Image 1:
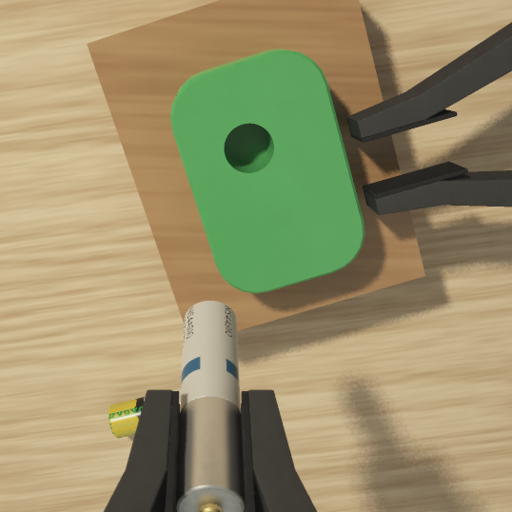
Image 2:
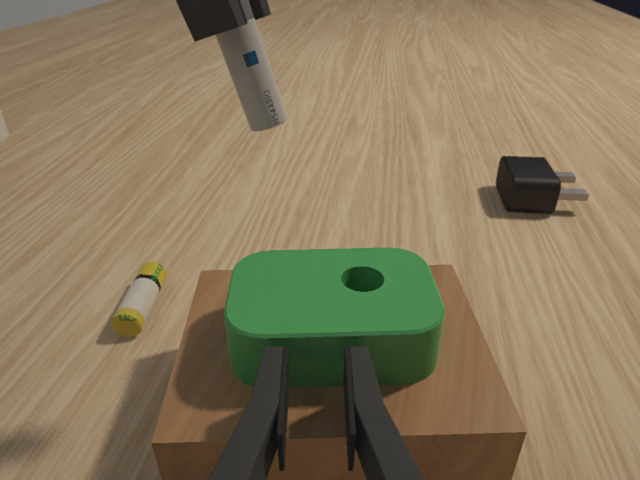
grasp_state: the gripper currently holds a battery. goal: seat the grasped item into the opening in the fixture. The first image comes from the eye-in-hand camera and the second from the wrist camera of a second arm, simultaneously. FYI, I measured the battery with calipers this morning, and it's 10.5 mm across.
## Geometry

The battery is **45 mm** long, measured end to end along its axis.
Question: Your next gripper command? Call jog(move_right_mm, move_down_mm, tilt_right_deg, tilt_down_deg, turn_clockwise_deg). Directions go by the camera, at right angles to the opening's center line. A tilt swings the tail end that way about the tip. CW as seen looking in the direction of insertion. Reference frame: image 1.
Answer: jog(9.8, -28.8, 1, -18, 0)
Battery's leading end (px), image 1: [210, 319]
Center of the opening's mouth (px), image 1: [249, 148]
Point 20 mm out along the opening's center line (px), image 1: [254, 162]
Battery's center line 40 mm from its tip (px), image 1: [210, 487]
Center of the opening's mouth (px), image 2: [362, 278]
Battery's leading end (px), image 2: [269, 124]
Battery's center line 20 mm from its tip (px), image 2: [242, 49]
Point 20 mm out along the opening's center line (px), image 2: [365, 215]
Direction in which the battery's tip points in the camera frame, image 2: [0.30, 0.86, 0.42]
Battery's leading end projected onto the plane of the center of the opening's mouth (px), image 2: [277, 246]
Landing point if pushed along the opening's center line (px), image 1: [208, 261]

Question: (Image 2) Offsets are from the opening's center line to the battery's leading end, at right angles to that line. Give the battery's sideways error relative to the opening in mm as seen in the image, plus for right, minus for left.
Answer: -24.9 mm

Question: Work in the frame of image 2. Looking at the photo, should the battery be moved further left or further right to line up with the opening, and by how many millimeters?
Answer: Further right, 24.9 mm
